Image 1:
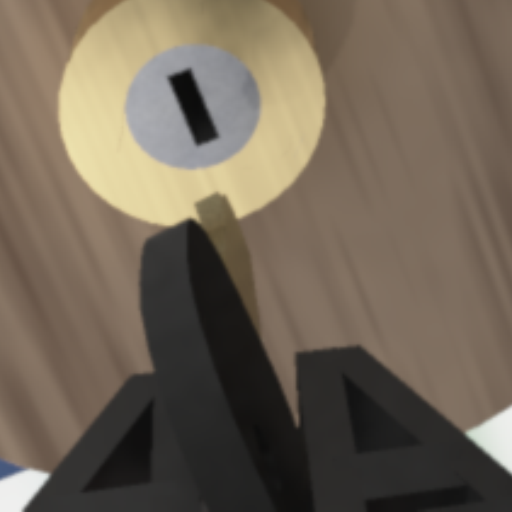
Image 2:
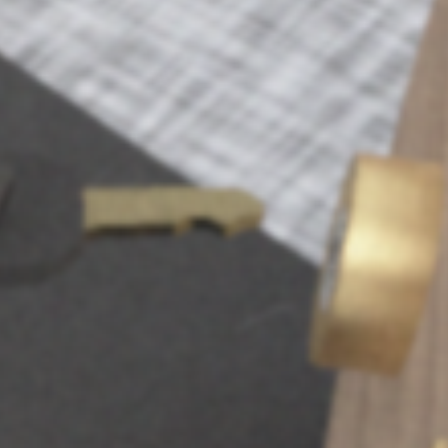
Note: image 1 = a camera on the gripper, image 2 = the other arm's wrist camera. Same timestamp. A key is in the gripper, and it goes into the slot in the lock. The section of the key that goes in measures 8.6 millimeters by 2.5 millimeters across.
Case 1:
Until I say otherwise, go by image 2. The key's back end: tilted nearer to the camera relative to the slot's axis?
Yes

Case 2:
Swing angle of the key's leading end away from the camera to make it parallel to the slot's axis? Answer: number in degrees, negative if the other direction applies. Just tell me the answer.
-3

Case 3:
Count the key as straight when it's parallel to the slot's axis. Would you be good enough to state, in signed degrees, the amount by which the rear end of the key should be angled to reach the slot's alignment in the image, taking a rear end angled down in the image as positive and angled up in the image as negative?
-10°

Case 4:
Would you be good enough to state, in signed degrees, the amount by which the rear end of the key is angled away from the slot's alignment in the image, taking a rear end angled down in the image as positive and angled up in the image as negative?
+10°

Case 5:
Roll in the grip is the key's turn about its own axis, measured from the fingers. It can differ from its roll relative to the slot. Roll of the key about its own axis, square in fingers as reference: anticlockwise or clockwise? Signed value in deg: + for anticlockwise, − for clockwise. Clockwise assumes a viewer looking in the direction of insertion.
20

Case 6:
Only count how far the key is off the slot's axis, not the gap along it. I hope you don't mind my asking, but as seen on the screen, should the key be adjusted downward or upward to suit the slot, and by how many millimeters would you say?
Downward, 4.5 mm

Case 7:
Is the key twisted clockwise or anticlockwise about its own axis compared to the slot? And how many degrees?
4° anticlockwise

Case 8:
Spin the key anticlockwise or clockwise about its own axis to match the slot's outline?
Clockwise

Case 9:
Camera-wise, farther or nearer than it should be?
Farther

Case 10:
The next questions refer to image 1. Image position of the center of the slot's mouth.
(193, 107)

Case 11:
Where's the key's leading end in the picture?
(219, 210)

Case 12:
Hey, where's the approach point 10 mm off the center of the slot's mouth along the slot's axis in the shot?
(192, 154)

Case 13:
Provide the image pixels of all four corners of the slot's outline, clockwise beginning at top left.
(166, 76), (190, 67), (220, 137), (196, 146)

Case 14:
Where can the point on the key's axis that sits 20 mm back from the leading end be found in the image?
(227, 300)

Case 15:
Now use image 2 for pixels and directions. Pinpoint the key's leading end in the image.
(263, 213)

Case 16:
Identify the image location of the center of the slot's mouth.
(333, 258)

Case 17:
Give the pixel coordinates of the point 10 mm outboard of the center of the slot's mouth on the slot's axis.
(258, 246)

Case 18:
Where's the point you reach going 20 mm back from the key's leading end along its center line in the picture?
(115, 216)

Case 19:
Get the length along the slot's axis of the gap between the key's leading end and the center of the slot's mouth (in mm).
9.9

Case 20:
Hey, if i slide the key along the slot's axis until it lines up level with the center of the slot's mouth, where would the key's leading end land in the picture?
(336, 224)

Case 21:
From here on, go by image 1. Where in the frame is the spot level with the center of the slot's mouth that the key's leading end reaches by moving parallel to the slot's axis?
(219, 160)

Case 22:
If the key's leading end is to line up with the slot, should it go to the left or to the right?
Left
